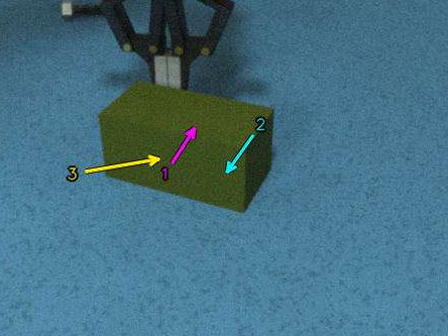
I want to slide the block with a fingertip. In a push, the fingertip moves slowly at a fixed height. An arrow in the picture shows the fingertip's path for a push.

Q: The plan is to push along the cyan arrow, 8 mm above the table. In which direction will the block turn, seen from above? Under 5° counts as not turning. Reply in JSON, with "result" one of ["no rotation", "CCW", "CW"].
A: {"result": "CW"}
